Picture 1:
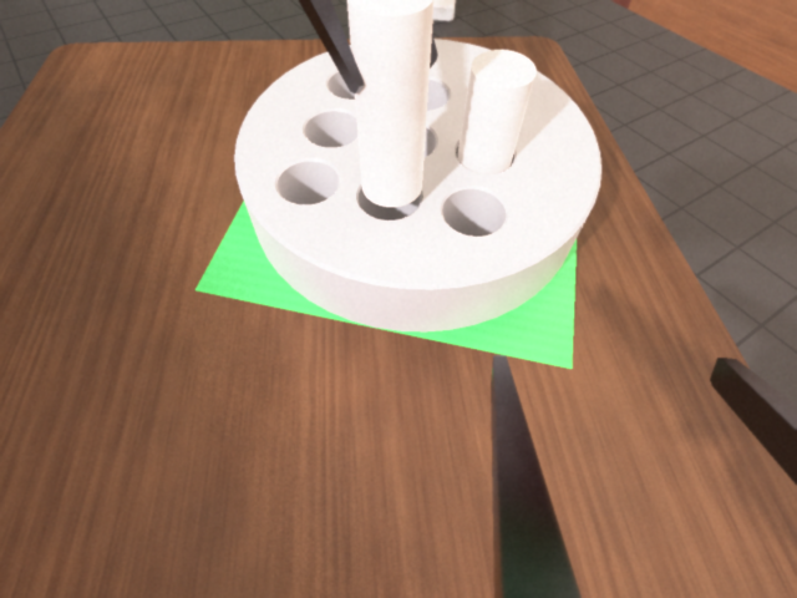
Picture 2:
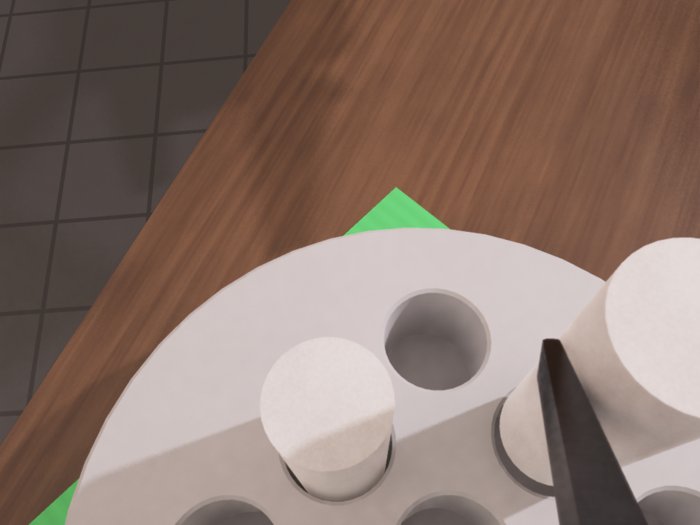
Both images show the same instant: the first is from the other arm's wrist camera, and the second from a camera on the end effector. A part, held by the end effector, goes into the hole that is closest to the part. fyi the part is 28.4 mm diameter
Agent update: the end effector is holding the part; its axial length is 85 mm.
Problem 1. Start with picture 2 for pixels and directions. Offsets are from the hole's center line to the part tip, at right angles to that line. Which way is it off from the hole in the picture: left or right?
Left
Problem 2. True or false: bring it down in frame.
True
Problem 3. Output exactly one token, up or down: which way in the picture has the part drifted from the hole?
up
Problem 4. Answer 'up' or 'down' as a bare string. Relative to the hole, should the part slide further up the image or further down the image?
down
